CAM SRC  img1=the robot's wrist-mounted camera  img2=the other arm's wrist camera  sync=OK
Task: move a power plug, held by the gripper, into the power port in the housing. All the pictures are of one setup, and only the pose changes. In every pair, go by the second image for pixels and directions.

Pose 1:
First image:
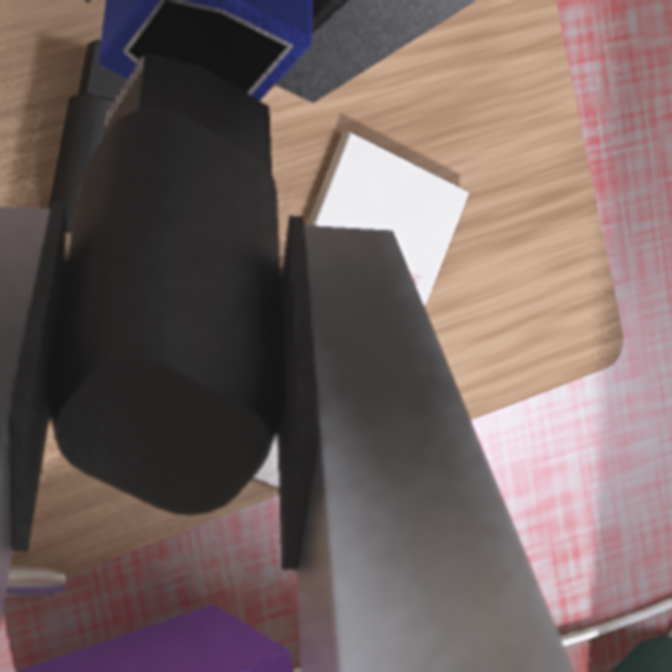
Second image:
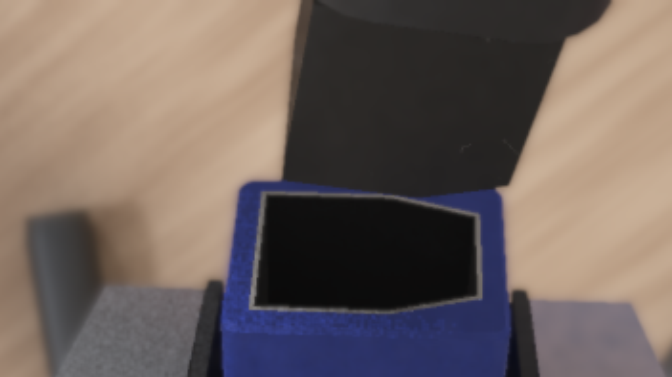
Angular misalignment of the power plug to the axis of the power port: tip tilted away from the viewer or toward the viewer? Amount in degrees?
away, 15.4 degrees
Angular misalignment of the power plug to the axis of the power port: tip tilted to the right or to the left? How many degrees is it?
left, 8.0 degrees
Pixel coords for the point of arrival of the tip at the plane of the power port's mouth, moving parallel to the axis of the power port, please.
(392, 247)

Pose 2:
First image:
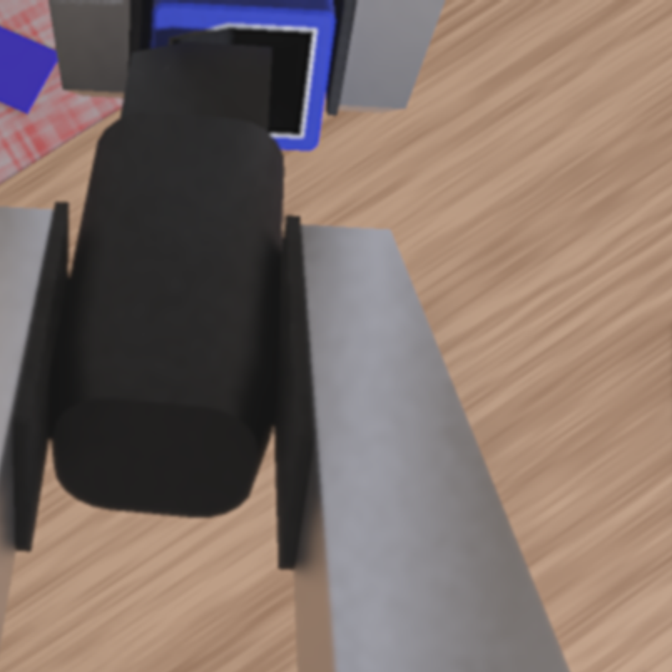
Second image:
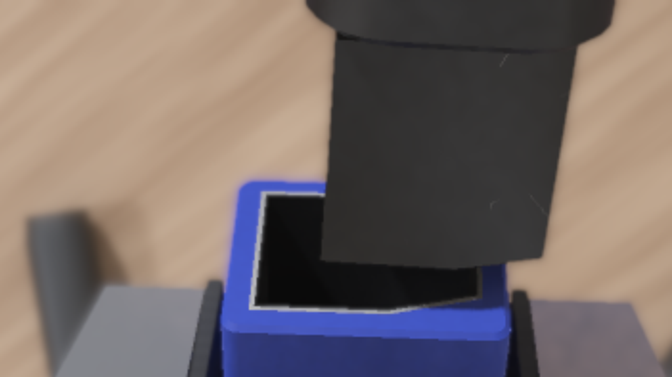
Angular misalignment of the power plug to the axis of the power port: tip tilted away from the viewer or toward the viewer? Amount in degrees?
toward, 5.6 degrees
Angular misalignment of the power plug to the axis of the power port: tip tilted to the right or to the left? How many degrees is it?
left, 1.9 degrees
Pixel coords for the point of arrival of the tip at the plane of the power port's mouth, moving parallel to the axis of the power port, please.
(429, 253)

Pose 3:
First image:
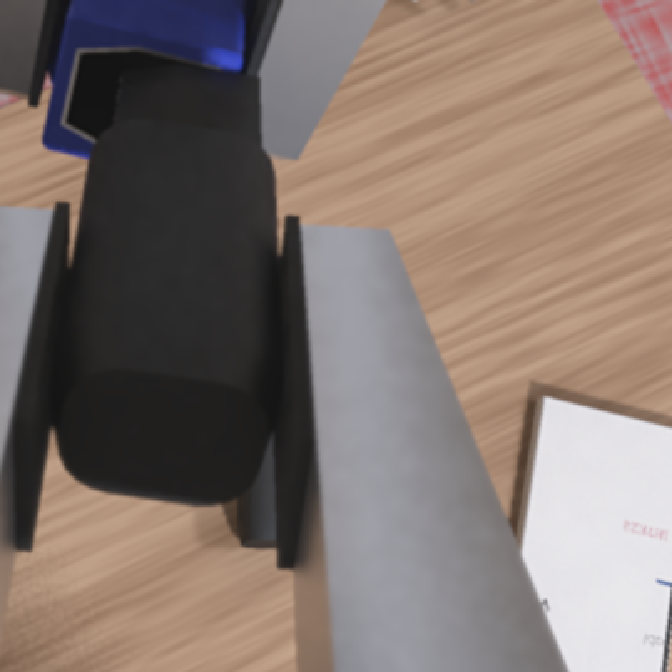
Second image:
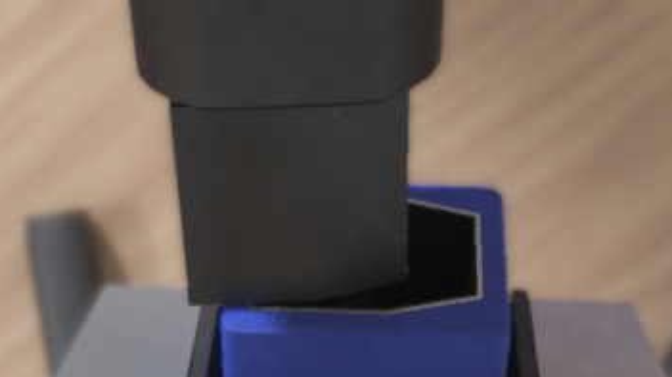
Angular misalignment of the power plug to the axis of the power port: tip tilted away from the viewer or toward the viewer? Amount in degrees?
0.0 degrees
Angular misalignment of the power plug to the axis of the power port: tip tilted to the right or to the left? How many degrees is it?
right, 1.5 degrees
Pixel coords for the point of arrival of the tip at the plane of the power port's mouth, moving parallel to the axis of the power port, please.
(295, 251)

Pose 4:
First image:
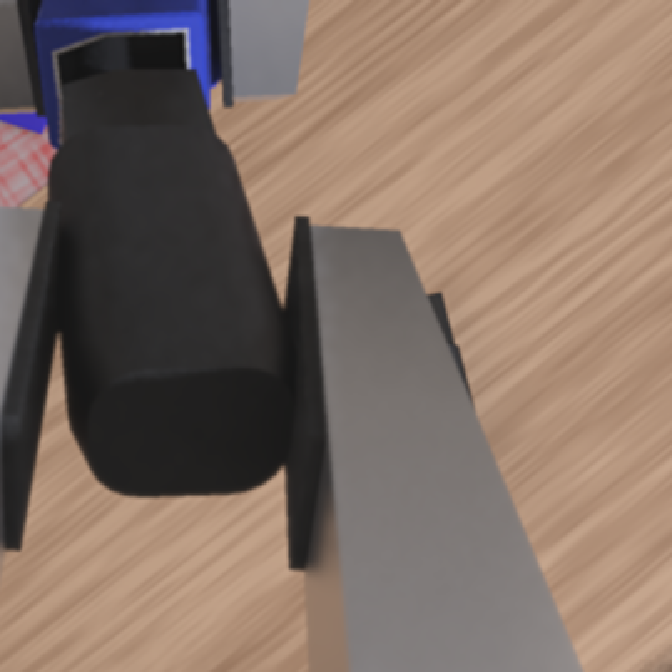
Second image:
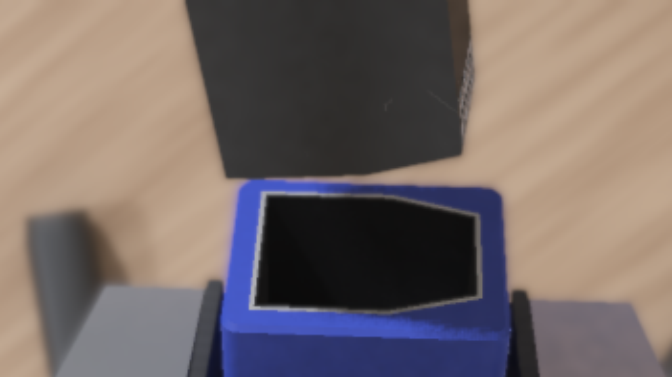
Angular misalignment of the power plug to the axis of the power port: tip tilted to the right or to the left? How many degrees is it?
right, 8.8 degrees
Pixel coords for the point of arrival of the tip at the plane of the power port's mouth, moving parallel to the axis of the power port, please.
(351, 264)

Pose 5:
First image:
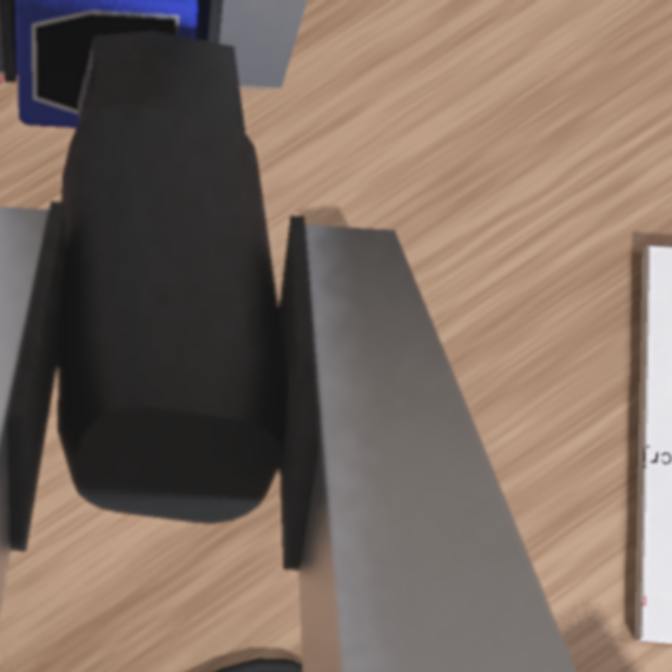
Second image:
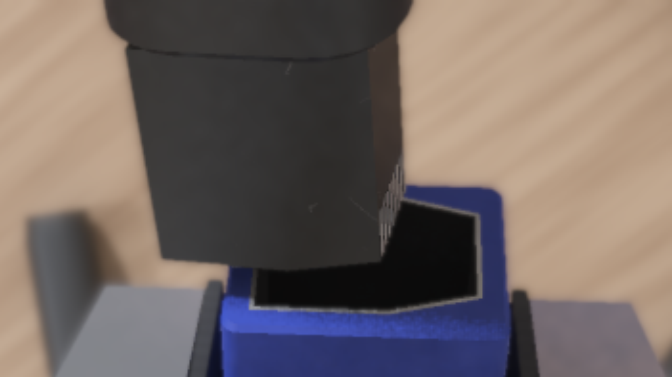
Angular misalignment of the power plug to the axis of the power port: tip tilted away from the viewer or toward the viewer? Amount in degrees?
toward, 3.4 degrees
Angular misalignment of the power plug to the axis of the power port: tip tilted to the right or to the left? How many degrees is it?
right, 4.8 degrees
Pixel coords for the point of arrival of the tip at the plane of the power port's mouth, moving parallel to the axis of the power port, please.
(289, 250)

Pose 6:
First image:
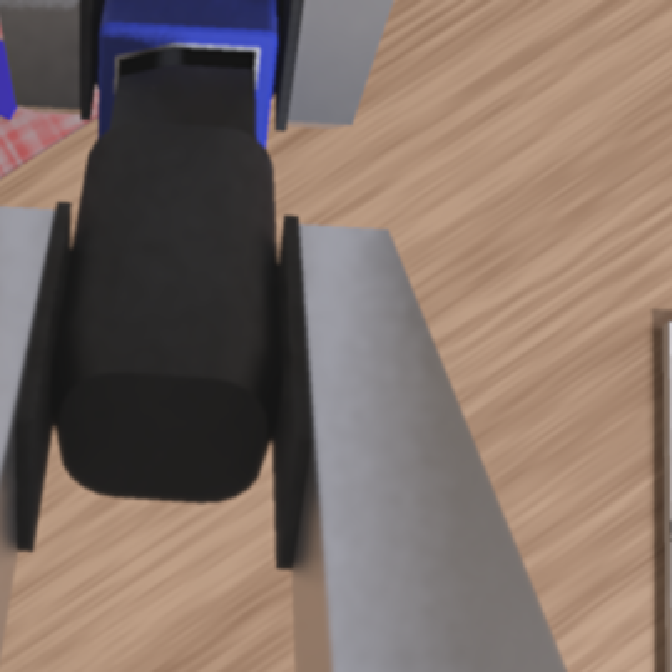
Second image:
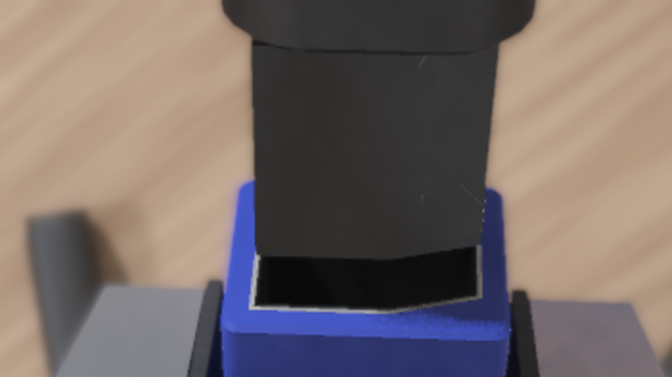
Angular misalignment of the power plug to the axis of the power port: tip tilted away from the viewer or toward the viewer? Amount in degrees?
0.0 degrees
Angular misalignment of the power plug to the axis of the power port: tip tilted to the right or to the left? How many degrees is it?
0.0 degrees
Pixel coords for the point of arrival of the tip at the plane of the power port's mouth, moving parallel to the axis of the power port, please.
(368, 252)
